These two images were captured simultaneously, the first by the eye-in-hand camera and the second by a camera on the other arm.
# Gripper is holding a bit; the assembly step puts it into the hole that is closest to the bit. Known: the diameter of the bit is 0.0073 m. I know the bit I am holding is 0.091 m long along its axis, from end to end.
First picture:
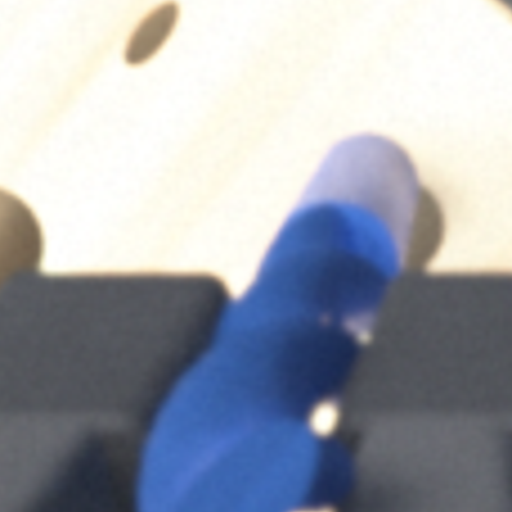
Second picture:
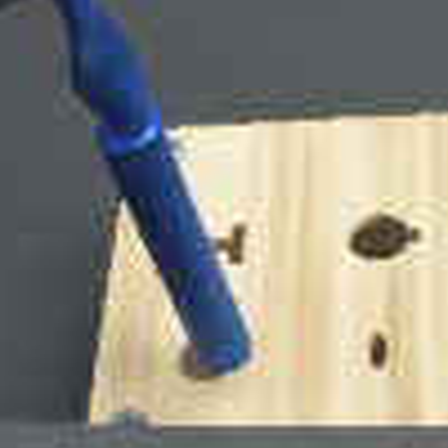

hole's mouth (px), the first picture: (393,227)
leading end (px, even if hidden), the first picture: (368,180)
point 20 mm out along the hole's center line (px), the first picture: (350,248)
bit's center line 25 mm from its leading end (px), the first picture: (348,228)
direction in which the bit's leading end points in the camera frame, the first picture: [-0.15, -0.19, 0.97]
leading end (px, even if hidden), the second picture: (227,354)
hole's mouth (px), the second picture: (206,357)
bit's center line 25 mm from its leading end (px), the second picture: (168,221)
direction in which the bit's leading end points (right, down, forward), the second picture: [0.17, 0.66, 0.73]
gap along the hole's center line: 2.9 mm
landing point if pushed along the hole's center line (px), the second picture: (231,368)
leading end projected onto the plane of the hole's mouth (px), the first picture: (373,178)
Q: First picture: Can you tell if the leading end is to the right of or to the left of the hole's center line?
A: left
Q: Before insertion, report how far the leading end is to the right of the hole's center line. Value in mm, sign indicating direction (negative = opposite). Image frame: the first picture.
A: -1.3
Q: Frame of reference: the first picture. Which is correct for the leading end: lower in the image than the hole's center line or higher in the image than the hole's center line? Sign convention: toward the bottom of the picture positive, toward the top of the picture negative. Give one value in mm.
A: -3.6
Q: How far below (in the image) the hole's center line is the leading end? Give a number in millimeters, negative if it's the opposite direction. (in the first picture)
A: -3.6
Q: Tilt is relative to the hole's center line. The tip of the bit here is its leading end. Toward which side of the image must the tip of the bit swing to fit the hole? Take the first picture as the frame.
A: Right
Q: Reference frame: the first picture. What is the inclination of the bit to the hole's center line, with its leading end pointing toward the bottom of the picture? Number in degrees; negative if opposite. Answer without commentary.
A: -4.1
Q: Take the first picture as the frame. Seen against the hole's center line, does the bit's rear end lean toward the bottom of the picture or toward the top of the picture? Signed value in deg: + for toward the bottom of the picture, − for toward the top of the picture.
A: 4.1
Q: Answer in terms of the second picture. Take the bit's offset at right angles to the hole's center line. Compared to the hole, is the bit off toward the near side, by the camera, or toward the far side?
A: Toward the near side, 2.7 mm.
